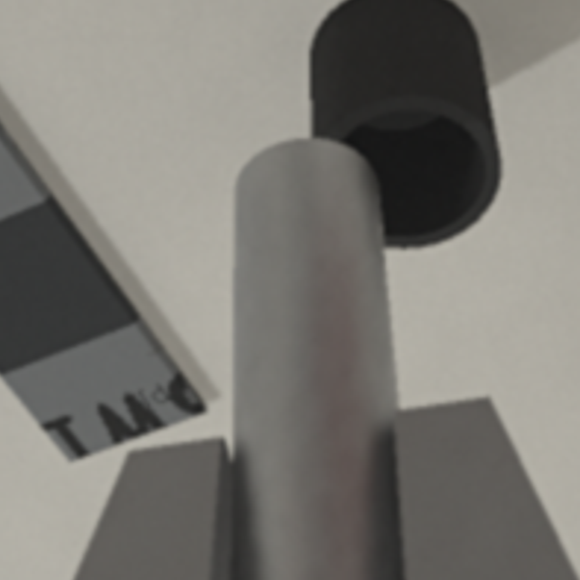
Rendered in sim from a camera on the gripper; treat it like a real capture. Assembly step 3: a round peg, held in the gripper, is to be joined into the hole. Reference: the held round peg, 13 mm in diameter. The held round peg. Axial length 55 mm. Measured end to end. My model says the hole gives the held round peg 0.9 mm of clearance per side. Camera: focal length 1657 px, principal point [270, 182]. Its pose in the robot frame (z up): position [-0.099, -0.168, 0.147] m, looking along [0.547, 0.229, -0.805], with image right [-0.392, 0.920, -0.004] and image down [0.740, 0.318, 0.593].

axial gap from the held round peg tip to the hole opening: 7.2 mm
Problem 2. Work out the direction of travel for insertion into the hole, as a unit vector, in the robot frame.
[0.00, 0.00, -1.00]
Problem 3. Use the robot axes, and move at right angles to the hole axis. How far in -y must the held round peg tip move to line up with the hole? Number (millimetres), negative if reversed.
-10.1
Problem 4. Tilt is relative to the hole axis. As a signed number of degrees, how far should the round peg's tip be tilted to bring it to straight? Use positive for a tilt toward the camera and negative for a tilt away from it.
-4°
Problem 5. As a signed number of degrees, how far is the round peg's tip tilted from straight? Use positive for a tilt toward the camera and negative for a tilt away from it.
+4°
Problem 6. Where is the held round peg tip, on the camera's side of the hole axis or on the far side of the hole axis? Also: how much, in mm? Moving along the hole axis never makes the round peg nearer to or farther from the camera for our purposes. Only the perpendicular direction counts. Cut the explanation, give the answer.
3.9 mm to the camera's side
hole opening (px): [407, 175]
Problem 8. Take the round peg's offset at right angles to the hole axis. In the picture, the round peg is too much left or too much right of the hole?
Too much left
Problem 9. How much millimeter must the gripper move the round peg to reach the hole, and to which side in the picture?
9.3 mm to the right
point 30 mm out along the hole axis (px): [430, 398]
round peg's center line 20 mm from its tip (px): [313, 357]
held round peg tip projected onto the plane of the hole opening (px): [305, 148]
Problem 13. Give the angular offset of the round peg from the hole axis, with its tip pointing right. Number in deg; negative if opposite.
-1
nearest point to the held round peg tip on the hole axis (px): [412, 222]
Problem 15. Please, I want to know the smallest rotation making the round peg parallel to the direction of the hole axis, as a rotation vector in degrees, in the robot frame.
[2, -3, 0]
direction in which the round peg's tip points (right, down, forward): [-0.01, -0.65, 0.76]
